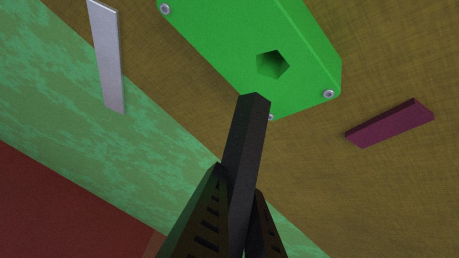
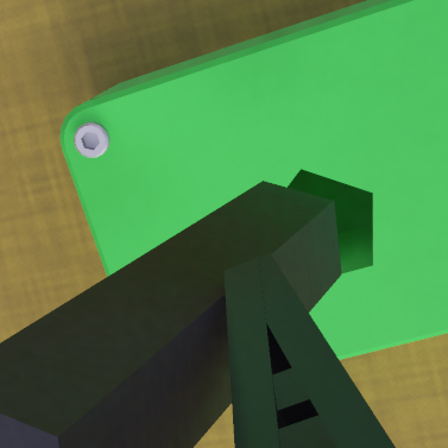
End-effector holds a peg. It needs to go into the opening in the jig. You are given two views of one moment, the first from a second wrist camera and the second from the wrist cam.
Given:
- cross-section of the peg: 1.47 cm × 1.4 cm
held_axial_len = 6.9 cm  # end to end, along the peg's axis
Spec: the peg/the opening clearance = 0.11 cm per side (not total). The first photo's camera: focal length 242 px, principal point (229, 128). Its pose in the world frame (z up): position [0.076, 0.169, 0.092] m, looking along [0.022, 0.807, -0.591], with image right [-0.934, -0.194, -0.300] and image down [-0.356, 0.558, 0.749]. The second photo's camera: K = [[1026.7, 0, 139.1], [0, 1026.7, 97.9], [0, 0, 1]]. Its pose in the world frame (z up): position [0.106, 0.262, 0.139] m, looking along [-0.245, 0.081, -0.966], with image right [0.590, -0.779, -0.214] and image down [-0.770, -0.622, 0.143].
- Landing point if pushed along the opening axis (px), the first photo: (264, 72)

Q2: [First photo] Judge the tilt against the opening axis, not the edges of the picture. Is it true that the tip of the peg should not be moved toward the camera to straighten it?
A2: Yes

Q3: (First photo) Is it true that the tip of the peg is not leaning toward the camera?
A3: No
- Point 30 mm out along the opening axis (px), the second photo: (309, 296)
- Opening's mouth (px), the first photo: (271, 65)

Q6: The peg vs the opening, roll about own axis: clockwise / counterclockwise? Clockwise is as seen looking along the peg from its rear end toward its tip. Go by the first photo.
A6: Counterclockwise

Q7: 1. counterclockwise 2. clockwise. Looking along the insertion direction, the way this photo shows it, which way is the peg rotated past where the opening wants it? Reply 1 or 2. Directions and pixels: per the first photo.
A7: 1

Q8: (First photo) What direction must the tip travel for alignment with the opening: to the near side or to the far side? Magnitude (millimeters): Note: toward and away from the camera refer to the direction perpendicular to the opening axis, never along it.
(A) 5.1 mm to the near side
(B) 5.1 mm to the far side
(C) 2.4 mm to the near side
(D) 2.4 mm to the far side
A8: A

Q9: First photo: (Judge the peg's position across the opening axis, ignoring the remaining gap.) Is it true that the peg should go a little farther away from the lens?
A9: No
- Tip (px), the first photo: (254, 101)

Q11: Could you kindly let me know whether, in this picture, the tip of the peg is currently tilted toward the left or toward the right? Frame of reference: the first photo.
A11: The tip is tilted toward the left.

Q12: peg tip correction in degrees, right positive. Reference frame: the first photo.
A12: 5
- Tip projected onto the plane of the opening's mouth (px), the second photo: (299, 196)
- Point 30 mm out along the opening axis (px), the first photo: (256, 108)
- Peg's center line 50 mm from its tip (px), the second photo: (113, 387)
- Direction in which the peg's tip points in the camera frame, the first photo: [0.23, -0.87, 0.44]
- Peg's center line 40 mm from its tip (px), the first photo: (234, 188)

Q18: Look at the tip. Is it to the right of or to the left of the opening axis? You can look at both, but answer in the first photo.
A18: Left

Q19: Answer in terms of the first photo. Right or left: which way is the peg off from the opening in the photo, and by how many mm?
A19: Left, 1.9 mm
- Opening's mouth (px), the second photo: (320, 227)
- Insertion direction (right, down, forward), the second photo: [0.21, -0.14, 0.97]
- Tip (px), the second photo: (287, 238)
